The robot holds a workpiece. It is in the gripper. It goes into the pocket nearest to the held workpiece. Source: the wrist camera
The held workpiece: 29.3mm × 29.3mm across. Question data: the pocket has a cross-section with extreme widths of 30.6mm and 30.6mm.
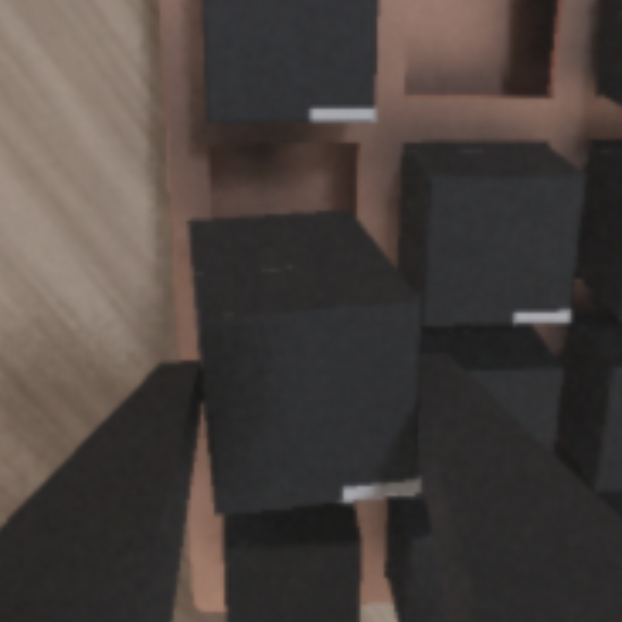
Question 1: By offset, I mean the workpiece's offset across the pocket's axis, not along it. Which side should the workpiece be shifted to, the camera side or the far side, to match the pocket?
The camera side, 6 mm.

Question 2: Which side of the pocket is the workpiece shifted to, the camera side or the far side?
The far side, 6 mm.

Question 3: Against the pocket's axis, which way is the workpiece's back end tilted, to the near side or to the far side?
near side

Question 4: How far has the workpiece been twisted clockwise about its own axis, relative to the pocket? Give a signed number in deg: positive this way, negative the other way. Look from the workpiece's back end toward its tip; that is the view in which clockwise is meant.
-2

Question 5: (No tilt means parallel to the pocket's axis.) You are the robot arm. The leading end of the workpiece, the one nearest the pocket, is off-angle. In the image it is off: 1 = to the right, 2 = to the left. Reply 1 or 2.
2

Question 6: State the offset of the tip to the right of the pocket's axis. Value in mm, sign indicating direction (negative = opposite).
-4

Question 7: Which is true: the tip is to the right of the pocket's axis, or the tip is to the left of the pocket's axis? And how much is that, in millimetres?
left, 4 mm

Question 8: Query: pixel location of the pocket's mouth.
(285, 216)

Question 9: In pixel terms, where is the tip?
(273, 290)

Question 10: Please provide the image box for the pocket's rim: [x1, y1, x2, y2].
[208, 142, 359, 286]

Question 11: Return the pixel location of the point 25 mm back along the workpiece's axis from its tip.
(290, 340)

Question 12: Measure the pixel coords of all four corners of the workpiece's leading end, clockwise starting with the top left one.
(191, 222), (346, 212), (349, 354), (202, 367)

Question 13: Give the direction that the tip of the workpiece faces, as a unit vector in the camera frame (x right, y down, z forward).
[-0.16, -0.35, 0.92]

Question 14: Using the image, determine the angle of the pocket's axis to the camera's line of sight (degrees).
17°

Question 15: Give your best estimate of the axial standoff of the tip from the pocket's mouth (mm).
26 mm

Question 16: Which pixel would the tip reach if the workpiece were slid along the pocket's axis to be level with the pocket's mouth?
(268, 244)
